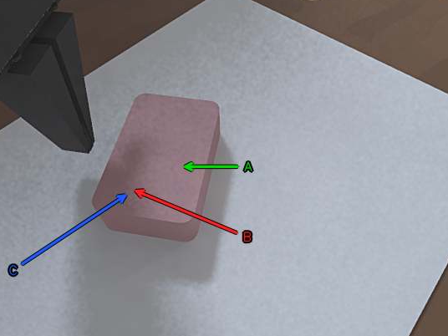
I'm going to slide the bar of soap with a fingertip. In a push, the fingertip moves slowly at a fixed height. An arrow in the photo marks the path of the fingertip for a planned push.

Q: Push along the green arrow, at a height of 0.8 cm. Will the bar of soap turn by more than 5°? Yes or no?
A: No

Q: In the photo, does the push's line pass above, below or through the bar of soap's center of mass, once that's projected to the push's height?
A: Through it

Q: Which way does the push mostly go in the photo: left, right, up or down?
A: left

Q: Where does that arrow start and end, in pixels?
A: From [237, 166] to [185, 166]
